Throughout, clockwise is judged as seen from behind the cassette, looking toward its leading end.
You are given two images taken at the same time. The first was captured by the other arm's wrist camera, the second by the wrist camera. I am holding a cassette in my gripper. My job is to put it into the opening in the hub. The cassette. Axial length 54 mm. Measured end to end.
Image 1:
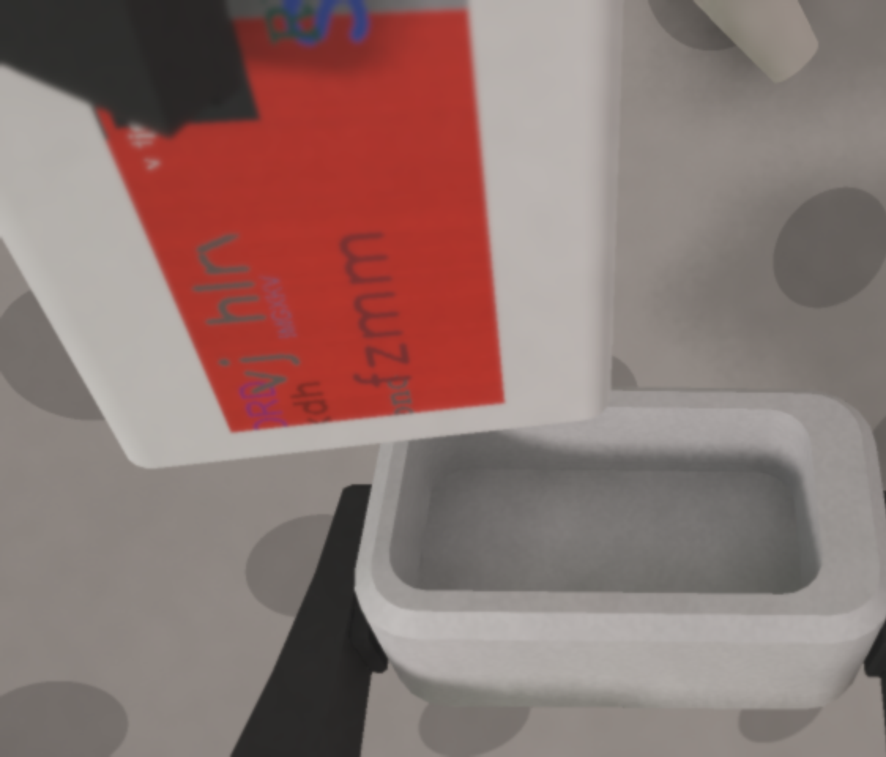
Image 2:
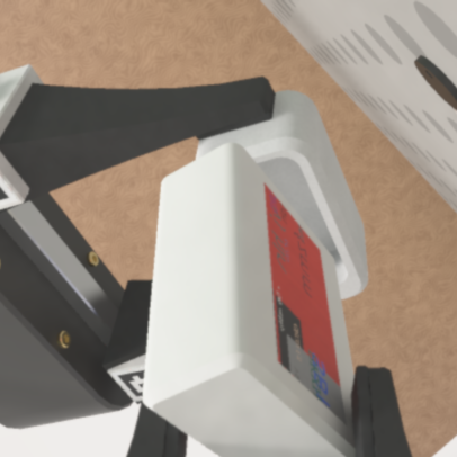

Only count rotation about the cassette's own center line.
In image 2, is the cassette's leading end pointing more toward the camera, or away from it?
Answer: Away

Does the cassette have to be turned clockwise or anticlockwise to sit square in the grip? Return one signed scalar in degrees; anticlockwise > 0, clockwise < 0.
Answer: -32

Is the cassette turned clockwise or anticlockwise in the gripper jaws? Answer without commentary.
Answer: Anticlockwise
